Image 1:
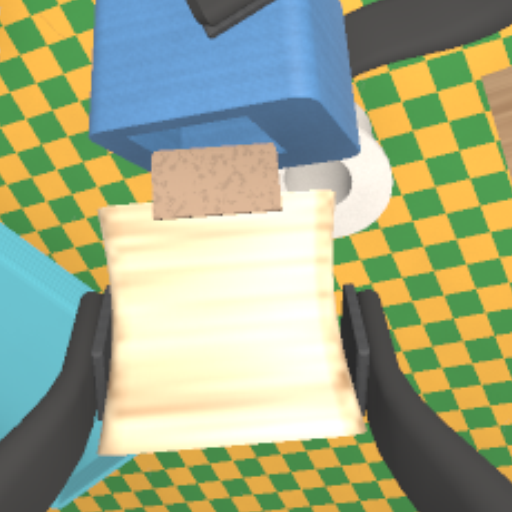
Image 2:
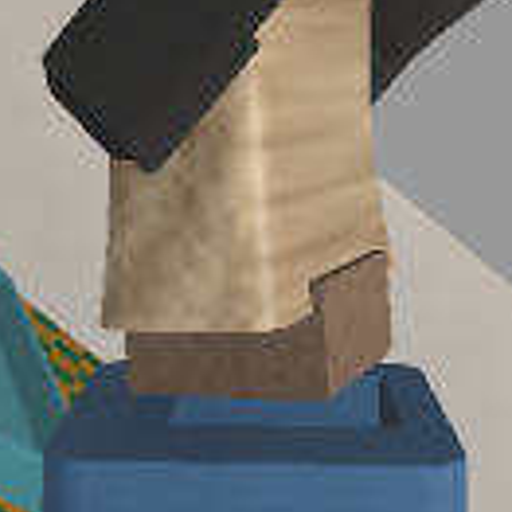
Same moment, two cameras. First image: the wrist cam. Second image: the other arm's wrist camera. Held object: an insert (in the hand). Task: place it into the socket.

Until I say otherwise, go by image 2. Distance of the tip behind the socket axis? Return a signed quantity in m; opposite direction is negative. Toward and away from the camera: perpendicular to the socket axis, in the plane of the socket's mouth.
0.0001

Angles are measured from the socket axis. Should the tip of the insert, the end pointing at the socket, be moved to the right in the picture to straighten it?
No

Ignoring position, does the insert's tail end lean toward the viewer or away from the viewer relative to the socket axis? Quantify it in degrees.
0°

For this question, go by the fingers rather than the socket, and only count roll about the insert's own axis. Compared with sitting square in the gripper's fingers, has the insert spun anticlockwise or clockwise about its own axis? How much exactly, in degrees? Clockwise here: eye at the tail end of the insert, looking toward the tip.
0°

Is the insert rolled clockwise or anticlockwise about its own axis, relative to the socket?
clockwise

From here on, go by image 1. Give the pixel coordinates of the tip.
(214, 160)

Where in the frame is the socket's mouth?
(210, 145)

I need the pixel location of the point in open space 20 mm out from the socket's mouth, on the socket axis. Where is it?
(213, 254)

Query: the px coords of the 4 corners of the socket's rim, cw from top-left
(130, 137), (245, 117), (284, 151), (182, 167)

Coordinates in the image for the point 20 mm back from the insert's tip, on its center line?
(221, 270)

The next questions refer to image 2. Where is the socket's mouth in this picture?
(284, 397)

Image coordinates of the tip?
(266, 373)

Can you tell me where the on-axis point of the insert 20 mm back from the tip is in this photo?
(254, 189)

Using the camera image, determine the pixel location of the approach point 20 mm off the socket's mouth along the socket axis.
(285, 211)

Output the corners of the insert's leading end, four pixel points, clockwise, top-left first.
(135, 394), (217, 350), (386, 354), (325, 401)

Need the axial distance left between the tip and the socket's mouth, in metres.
0.0025

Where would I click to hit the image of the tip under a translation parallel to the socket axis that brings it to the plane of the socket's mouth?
(266, 396)

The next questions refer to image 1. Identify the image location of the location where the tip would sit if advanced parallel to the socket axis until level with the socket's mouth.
(214, 147)

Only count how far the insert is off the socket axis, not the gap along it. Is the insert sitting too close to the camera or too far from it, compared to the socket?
Too far

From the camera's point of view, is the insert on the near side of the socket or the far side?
The far side.

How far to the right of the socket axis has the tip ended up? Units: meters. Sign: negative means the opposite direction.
0.0006

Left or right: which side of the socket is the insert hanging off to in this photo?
right
